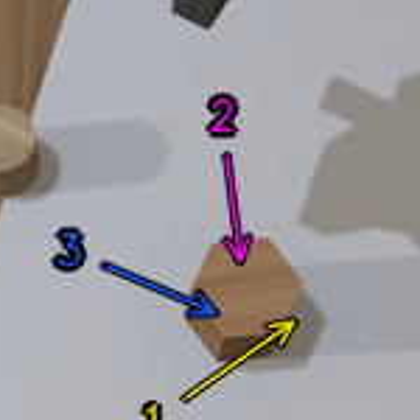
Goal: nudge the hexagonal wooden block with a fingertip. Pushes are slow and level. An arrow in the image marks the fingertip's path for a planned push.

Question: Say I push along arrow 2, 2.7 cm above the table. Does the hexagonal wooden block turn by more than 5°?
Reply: No
